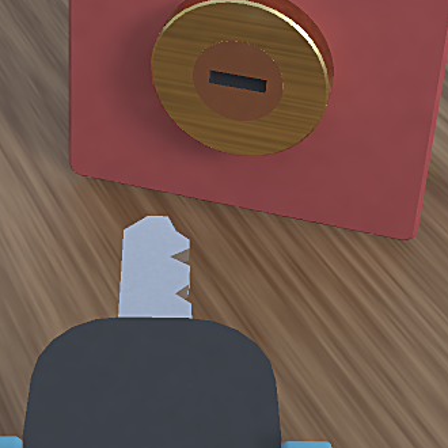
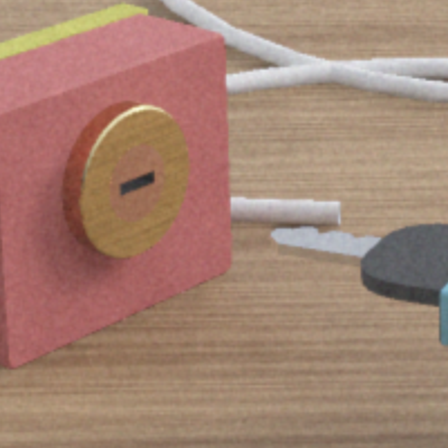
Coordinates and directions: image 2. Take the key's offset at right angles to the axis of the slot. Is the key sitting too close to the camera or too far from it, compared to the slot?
Too close
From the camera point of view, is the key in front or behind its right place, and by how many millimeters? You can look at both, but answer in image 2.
In front, 2 mm
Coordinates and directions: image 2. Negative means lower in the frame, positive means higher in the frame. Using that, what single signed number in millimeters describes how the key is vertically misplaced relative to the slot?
-2 mm
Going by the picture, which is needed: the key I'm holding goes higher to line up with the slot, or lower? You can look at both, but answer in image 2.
higher
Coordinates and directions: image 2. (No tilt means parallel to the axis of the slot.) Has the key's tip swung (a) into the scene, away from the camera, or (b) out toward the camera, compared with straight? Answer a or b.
b
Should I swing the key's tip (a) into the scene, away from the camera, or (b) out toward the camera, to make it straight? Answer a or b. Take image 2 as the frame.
a
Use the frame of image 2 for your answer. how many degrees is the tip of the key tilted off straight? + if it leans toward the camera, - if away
+13°
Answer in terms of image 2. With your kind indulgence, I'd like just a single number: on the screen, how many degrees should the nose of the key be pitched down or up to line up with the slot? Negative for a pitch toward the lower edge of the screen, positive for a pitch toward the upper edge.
+7°
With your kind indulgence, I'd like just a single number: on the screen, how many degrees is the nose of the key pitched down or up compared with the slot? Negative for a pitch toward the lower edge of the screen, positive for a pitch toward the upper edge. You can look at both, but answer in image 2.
-7°
